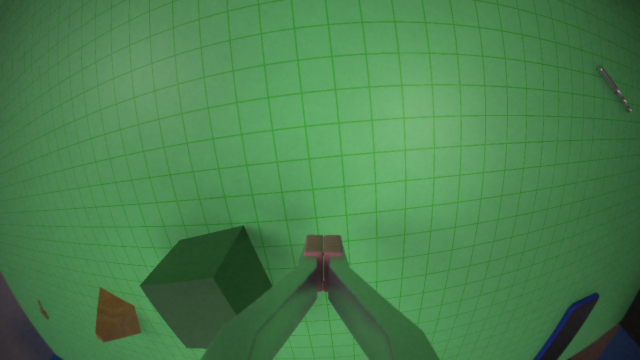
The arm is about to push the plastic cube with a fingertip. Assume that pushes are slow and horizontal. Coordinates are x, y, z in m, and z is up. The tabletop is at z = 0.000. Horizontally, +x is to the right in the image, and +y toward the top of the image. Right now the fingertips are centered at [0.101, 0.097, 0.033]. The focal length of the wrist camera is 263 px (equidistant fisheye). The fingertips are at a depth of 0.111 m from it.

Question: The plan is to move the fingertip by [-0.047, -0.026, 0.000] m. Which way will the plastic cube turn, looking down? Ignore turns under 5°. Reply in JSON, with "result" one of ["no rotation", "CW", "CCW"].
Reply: {"result": "no rotation"}

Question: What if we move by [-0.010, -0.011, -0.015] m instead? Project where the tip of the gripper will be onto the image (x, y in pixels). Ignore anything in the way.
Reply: [303, 254]
